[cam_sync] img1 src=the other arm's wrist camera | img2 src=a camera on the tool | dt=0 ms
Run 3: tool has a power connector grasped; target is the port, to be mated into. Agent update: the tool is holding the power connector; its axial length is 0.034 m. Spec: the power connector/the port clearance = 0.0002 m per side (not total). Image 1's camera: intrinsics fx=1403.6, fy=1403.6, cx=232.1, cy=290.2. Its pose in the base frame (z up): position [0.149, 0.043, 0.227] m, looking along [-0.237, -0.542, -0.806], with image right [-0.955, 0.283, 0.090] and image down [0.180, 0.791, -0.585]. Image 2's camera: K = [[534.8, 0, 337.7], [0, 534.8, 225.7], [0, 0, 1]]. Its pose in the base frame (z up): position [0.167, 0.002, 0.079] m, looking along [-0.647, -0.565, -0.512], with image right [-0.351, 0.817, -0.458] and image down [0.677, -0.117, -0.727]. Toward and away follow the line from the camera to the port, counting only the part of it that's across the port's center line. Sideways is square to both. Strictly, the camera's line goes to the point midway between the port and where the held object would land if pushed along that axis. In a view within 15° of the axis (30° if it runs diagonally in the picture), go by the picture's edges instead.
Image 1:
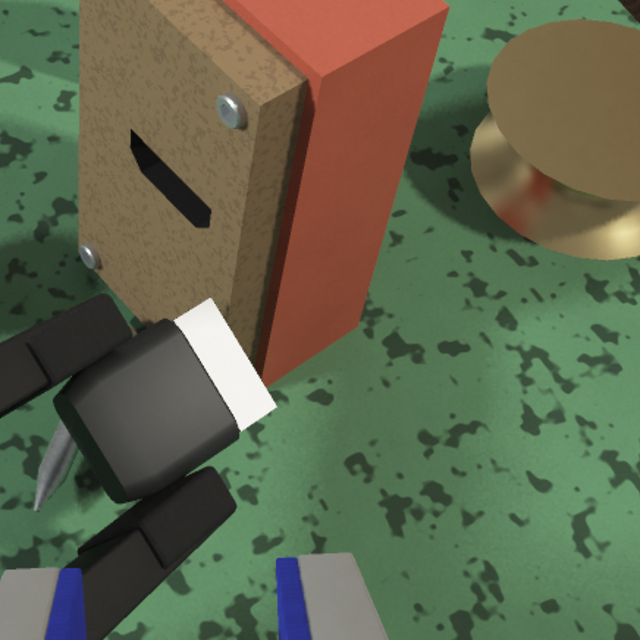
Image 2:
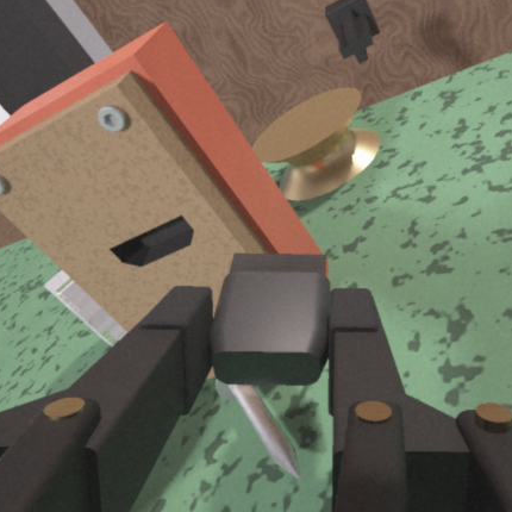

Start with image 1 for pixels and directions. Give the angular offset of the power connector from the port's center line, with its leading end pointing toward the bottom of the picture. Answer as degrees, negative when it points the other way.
0
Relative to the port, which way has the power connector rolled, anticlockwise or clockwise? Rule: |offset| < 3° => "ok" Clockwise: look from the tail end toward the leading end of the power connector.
Clockwise
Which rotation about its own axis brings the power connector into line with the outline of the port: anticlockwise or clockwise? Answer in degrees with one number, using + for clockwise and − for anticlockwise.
-28
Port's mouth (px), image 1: [169, 184]
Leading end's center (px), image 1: [236, 355]
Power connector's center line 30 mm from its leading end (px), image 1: [108, 438]
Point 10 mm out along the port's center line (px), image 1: [126, 208]
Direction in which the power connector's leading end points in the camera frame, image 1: [0.77, -0.48, 0.43]
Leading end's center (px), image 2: [281, 266]
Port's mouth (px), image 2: [155, 244]
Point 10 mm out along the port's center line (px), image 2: [144, 268]
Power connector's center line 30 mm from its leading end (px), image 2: [268, 353]
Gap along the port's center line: 5.4 mm
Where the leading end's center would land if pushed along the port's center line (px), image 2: [282, 253]
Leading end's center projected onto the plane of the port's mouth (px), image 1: [257, 341]
